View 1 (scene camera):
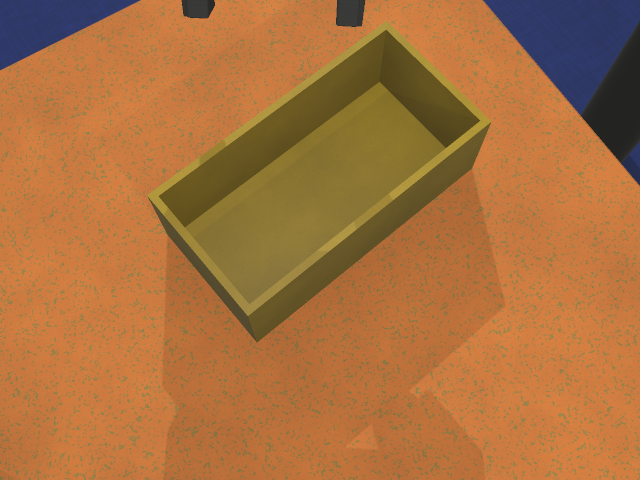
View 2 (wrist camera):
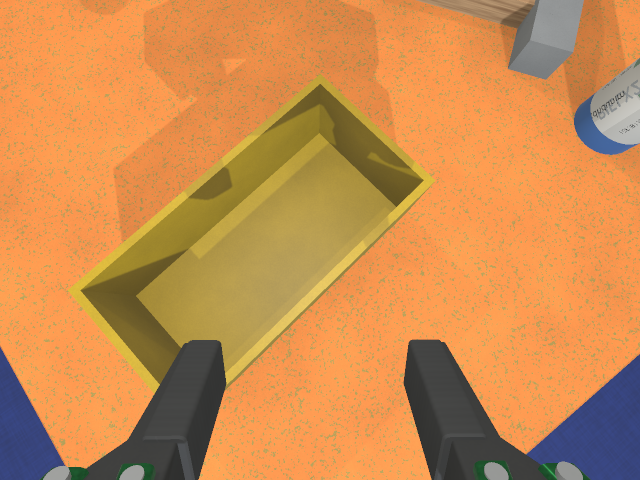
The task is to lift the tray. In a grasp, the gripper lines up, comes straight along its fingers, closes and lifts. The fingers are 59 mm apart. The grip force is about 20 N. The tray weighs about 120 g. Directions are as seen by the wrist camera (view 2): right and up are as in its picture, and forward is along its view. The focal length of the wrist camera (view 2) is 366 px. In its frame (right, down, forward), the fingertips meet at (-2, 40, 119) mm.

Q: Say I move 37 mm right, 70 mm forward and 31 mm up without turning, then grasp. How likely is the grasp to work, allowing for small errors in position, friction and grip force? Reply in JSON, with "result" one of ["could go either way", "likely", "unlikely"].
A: {"result": "unlikely"}
